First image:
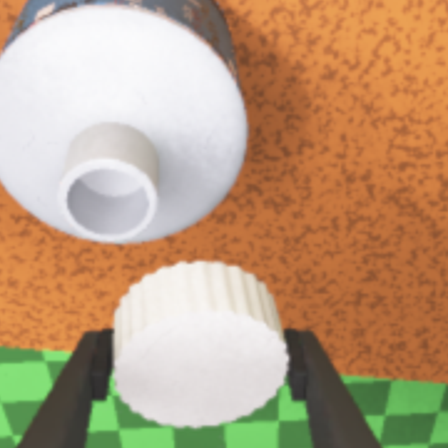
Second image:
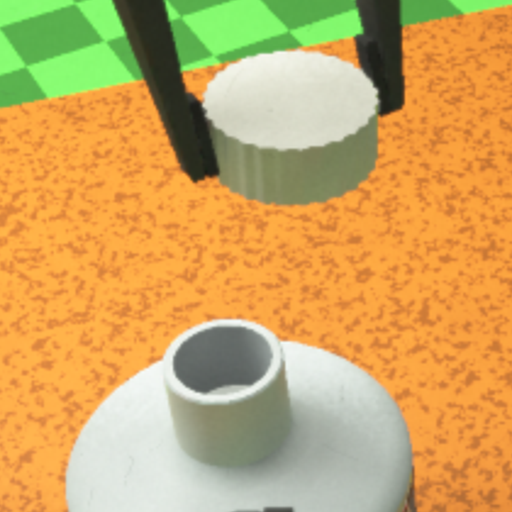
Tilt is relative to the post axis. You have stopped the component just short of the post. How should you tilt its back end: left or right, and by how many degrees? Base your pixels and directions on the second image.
Left, 3°
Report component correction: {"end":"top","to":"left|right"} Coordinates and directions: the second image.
{"end":"top","to":"left"}
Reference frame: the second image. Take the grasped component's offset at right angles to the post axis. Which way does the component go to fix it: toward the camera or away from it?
Toward the camera, 7 mm.
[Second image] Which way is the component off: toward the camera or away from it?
Away from the camera, 7 mm.
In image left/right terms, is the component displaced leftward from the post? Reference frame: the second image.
No
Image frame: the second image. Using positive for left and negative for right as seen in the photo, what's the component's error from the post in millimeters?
-19 mm
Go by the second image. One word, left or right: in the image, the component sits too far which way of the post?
right
